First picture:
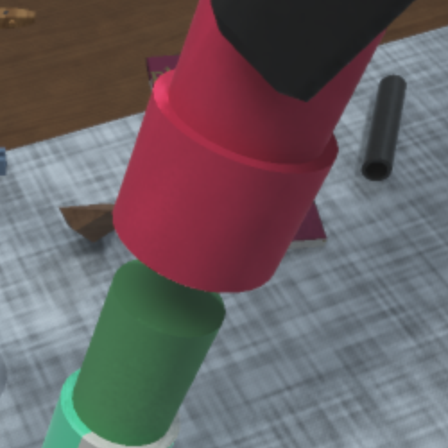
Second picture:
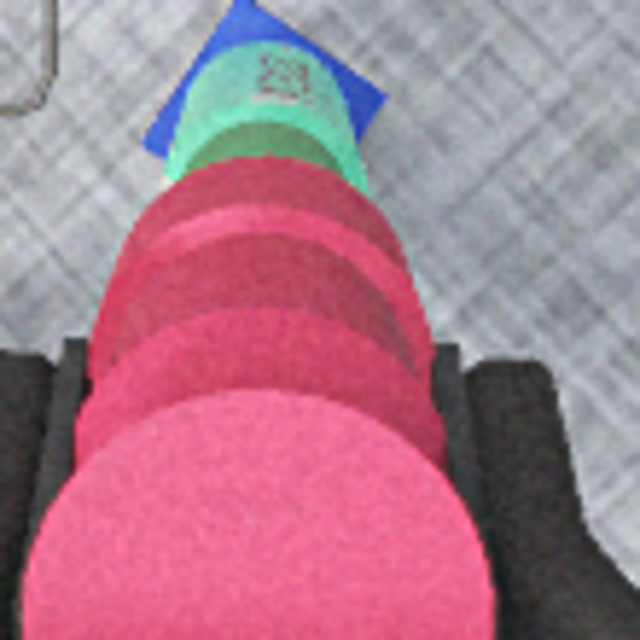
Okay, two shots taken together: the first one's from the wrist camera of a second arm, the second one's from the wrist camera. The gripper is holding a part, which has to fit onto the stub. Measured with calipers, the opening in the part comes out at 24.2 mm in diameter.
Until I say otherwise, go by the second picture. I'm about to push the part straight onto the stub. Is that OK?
Yes. It's lined up and straight, so slide it straight on.

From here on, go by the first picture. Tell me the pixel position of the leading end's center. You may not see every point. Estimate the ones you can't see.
x=195, y=236

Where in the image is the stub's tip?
x=169, y=296

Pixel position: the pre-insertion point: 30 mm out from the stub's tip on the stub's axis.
x=229, y=156

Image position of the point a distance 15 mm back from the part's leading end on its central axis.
x=227, y=162

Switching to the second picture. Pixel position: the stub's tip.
x=262, y=270

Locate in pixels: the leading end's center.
x=262, y=304

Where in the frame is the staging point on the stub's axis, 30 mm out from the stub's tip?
x=261, y=353

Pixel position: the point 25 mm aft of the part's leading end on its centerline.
x=260, y=385

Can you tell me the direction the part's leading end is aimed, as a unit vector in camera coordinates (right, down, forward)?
[0.00, -0.09, 1.00]

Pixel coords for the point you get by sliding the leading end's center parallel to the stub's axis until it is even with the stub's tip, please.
x=262, y=270

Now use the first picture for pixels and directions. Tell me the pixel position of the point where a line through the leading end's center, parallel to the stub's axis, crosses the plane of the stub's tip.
x=169, y=296
